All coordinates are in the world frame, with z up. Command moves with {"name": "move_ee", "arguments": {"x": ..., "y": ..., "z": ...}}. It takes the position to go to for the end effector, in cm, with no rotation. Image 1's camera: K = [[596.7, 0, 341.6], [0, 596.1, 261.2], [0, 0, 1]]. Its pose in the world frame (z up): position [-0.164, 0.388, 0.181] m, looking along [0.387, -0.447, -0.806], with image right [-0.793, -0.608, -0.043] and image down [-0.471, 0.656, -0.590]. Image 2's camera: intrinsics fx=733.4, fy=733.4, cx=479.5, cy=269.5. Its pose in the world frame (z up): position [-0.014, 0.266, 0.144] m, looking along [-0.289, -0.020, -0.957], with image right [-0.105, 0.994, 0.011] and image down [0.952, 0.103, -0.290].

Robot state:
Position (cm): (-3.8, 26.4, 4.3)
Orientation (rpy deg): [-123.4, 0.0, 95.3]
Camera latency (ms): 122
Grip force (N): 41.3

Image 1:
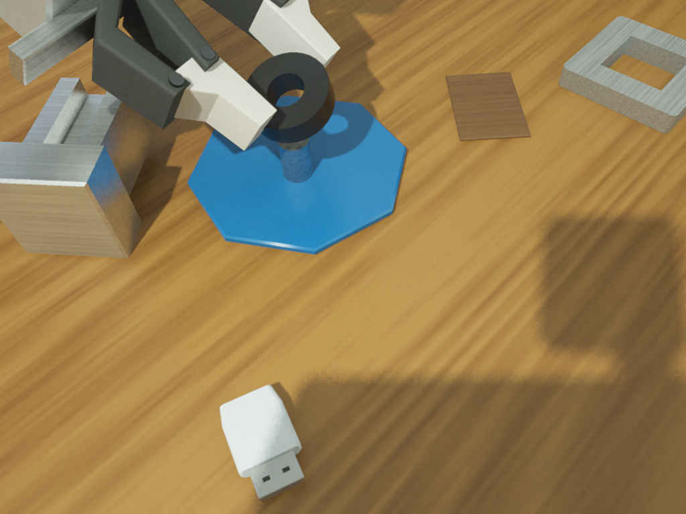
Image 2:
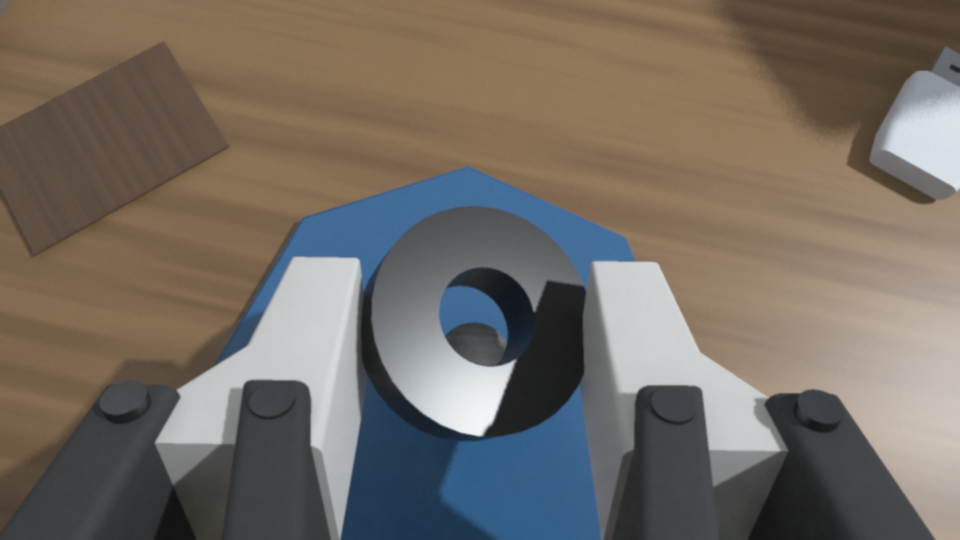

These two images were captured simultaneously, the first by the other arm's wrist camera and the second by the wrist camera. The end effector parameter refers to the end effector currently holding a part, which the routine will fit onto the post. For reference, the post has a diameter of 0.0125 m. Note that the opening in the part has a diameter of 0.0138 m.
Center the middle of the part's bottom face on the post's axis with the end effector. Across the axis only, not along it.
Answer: {"name": "move_ee", "arguments": {"x": -3.7, "y": 26.6, "z": 4.3}}
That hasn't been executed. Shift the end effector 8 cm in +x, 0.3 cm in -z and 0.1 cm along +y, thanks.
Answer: {"name": "move_ee", "arguments": {"x": 4.2, "y": 26.5, "z": 4.0}}
